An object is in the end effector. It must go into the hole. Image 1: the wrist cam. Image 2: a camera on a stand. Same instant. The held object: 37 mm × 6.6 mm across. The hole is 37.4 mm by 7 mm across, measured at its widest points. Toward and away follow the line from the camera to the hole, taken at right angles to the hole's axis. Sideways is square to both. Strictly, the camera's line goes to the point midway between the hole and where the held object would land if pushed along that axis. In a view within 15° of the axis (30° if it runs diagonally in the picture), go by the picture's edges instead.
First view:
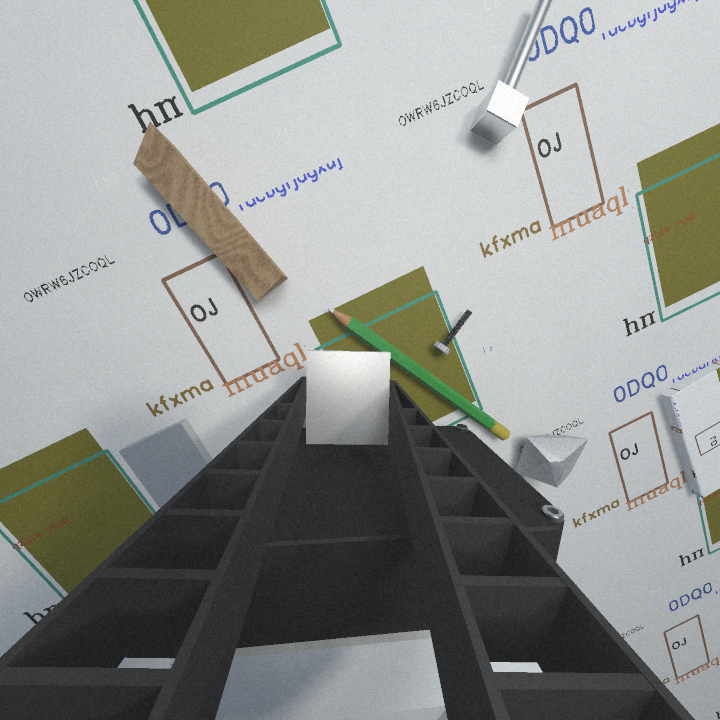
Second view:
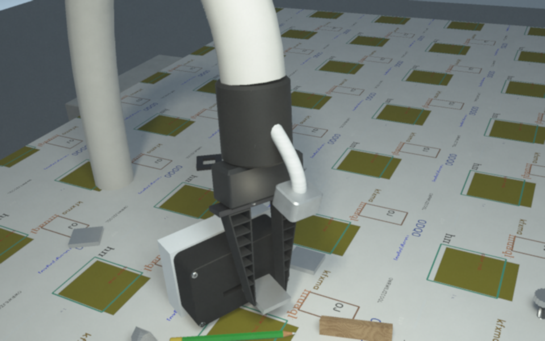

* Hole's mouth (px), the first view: [387, 452]
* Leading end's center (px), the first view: [347, 442]
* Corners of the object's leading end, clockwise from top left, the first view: [308, 439], [386, 440], [387, 445], [305, 444]
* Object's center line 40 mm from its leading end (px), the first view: [348, 355]
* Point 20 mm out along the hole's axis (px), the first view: [390, 413]
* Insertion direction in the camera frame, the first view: [-0.04, 0.98, 0.20]
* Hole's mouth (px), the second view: [237, 287]
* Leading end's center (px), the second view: [255, 281]
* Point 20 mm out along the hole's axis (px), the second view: [247, 297]
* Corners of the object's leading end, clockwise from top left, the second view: [242, 285], [269, 273], [268, 277], [241, 289]
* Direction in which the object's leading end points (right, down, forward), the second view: [-0.59, -0.50, 0.64]
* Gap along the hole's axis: 7 mm
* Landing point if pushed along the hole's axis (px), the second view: [252, 278]
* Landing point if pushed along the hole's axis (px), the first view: [346, 456]
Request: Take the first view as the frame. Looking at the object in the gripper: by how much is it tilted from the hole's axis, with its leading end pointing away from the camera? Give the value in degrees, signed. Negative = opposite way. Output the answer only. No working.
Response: -8.0
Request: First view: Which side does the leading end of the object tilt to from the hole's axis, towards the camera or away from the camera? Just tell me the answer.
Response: Towards
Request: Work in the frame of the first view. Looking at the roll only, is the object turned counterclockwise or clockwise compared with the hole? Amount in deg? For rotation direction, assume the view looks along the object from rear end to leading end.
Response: Clockwise, 5.3°
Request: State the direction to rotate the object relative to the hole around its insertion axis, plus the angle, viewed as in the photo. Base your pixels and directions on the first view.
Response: counterclockwise, 5.3°
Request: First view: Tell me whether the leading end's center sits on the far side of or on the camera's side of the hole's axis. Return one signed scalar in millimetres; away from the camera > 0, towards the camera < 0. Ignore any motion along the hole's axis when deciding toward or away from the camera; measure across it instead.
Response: -6
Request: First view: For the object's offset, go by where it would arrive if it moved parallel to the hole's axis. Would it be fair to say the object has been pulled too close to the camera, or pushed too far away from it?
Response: pulled
